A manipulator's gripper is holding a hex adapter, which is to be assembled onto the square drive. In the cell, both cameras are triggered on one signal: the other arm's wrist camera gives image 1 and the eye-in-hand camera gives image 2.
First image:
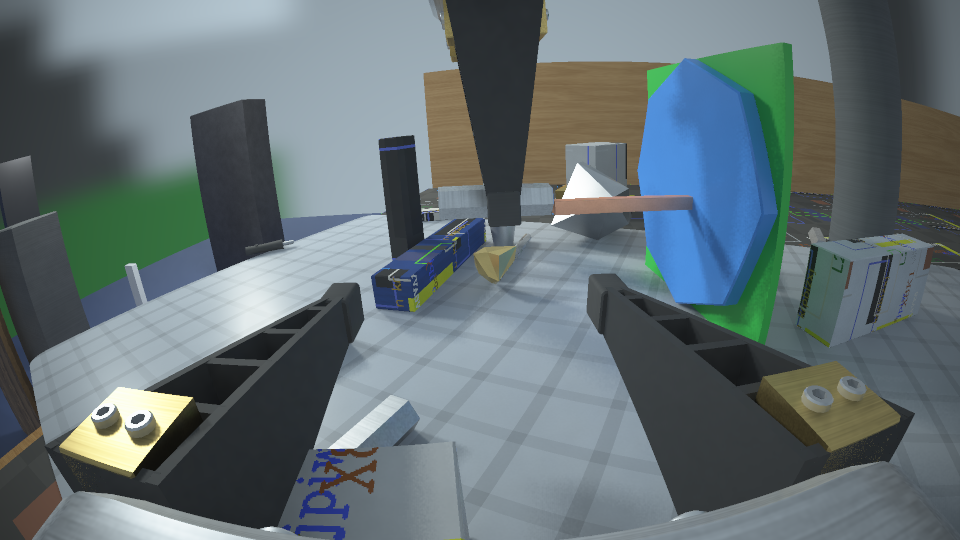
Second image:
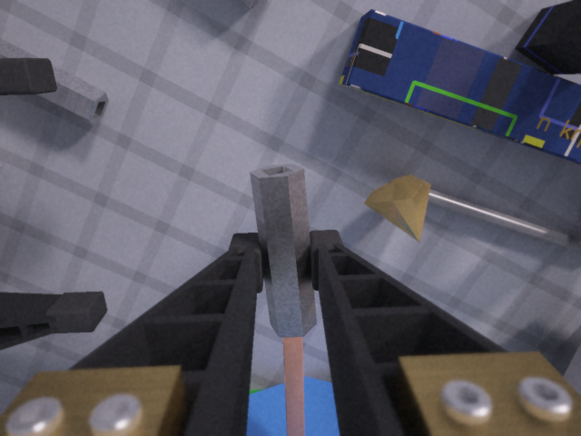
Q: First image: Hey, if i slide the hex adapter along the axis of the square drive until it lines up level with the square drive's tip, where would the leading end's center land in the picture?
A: (553, 198)
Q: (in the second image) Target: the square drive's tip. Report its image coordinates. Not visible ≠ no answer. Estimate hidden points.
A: (292, 321)
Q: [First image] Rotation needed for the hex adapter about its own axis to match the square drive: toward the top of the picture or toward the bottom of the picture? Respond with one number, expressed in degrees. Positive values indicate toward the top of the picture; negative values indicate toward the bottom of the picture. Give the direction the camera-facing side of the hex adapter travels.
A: -22
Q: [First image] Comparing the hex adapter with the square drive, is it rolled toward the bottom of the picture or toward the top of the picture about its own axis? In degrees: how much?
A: Up, 22°
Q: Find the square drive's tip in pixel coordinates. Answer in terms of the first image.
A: (553, 207)
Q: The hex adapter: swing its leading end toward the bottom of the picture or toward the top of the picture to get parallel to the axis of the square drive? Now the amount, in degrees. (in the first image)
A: Up, 1°
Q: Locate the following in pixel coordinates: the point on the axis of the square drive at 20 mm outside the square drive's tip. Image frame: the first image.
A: (509, 209)
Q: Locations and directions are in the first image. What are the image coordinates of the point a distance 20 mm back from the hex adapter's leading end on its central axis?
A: (505, 200)
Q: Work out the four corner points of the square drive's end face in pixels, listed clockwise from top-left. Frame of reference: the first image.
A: (552, 199), (555, 201), (555, 215), (552, 212)
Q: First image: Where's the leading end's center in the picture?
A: (550, 198)
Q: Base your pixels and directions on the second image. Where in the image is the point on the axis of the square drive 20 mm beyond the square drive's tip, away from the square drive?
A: (290, 265)
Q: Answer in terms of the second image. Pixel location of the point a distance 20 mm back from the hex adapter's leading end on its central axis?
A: (287, 267)
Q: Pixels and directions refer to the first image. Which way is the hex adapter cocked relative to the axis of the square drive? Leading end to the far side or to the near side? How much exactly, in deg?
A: Far side, 4°
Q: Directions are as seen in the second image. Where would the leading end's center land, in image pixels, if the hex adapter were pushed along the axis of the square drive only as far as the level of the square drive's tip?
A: (293, 329)
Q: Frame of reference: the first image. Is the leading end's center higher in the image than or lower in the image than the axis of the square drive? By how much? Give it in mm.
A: Higher, 3.9 mm
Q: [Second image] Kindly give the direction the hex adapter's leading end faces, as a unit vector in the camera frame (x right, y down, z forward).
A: [0.09, 0.92, 0.37]
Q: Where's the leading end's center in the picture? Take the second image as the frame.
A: (293, 324)
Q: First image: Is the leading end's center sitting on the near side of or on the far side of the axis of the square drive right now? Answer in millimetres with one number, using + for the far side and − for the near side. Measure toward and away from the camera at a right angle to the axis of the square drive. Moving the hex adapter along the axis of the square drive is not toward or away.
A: -0.4
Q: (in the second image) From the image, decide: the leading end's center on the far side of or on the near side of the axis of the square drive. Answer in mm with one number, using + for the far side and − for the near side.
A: -3.9
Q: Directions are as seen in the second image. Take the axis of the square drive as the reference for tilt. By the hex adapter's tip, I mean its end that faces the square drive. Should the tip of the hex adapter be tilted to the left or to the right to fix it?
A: The tip should be tilted to the left.
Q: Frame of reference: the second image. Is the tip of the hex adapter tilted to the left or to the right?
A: The tip is tilted to the right.
